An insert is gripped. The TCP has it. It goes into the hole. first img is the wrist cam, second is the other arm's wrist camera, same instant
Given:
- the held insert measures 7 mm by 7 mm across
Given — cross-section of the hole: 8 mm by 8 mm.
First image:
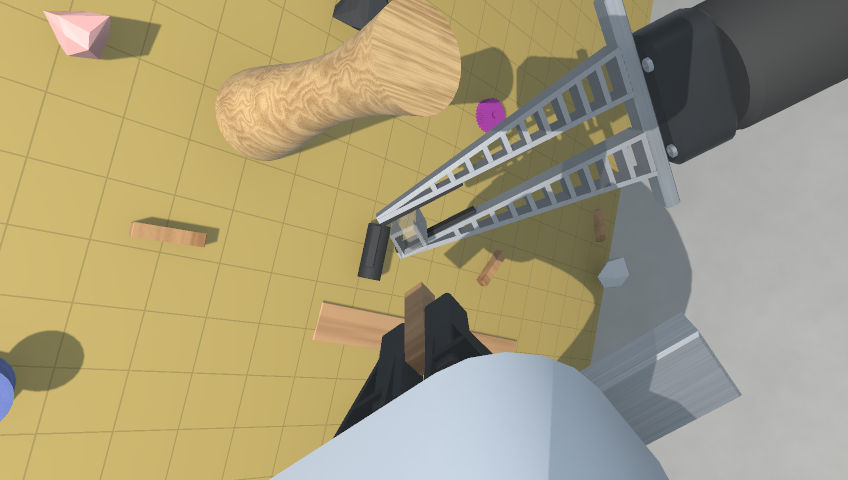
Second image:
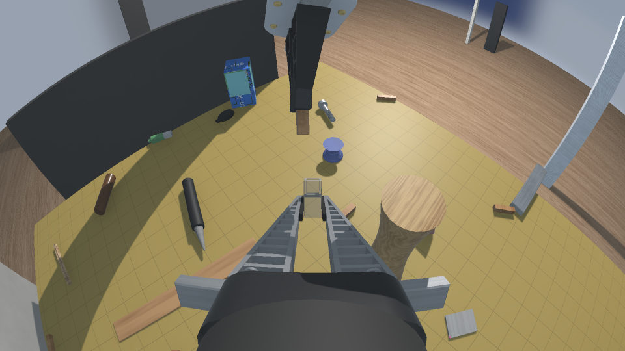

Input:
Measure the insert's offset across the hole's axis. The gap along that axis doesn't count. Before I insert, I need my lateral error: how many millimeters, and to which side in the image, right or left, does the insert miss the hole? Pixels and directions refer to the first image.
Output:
3.7 mm, right

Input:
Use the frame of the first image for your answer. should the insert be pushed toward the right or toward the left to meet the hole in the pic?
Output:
toward the left

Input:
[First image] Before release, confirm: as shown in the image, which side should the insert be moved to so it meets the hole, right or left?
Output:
Left

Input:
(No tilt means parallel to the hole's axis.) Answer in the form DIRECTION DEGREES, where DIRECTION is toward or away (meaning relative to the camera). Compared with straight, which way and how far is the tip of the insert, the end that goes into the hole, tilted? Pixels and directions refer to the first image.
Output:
toward 2

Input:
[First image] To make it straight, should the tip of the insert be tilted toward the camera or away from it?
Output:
The tip should be tilted 2° away from the camera.

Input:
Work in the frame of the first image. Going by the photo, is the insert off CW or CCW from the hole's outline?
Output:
It's off 12° CCW.

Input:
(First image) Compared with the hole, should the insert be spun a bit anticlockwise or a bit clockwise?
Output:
clockwise

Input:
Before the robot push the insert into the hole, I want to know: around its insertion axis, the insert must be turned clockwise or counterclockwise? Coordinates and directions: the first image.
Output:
Clockwise

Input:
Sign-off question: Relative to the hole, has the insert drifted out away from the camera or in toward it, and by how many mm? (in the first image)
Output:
Out away from the camera, 5.1 mm

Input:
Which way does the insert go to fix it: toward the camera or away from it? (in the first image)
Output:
Toward the camera, 5.1 mm.
